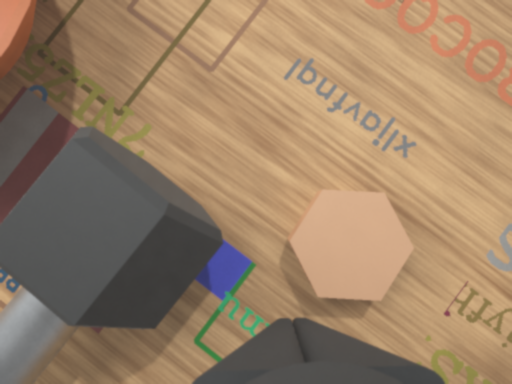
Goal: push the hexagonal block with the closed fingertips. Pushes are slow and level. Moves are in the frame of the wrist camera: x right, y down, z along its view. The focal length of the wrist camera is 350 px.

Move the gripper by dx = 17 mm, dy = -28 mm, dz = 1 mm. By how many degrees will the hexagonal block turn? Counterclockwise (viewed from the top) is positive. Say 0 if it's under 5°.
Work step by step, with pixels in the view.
The push goes from (292, 335) to (333, 267).
In the view, it goes mostly up.
The center of mass is at (347, 242).
The push's line passes through the center of mass.
Pushing up, through the center of mass, slides it with almost no turn.
Answer: 0
